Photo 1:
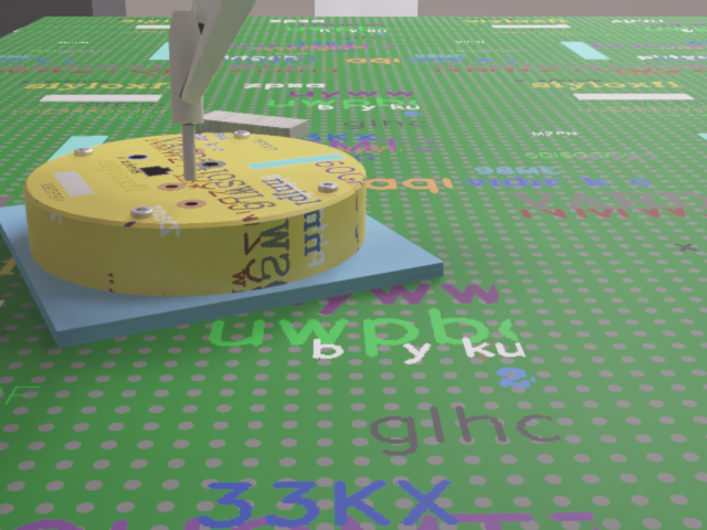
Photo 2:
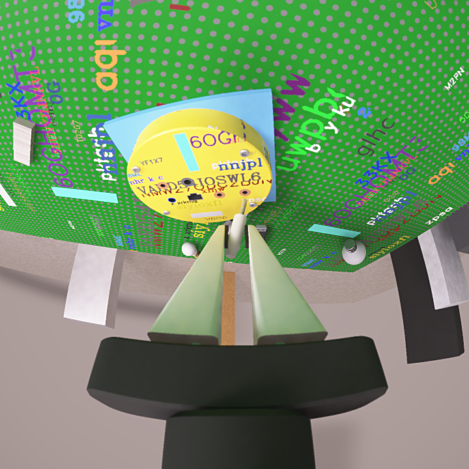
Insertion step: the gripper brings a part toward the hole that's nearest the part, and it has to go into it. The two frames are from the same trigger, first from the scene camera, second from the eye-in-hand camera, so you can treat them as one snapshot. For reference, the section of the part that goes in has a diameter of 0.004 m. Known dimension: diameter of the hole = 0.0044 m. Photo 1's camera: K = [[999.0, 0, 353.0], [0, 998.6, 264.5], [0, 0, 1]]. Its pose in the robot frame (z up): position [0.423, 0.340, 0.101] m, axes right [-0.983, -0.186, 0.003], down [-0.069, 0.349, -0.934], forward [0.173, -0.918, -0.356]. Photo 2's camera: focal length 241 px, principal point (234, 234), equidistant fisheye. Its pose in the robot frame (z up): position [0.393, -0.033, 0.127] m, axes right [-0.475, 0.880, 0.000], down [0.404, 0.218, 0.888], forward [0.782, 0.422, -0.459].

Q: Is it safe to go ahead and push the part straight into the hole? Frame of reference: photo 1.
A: Not yet. Swing the part's rear end 13° nearer to the camera, pivoting on its tip. Then push it straight in.

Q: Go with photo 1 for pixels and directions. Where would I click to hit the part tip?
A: (190, 180)

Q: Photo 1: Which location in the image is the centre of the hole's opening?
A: (191, 204)

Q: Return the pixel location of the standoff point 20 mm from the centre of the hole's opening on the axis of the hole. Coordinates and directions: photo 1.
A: (187, 142)

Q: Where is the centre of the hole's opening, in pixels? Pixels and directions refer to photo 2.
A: (245, 192)

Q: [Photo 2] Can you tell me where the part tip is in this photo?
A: (245, 199)

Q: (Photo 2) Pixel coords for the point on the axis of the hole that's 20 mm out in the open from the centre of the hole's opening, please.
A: (245, 212)

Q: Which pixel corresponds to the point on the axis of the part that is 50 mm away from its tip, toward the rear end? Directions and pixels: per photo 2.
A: (230, 254)

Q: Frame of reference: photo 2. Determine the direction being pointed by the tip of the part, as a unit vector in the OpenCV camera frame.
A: [0.22, -0.84, 0.49]

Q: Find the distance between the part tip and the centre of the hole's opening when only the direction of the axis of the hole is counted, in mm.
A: 7.6 mm

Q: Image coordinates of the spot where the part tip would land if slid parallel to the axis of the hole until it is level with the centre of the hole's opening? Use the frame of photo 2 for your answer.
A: (244, 192)

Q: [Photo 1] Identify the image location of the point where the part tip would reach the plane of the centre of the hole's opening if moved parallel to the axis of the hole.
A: (191, 203)
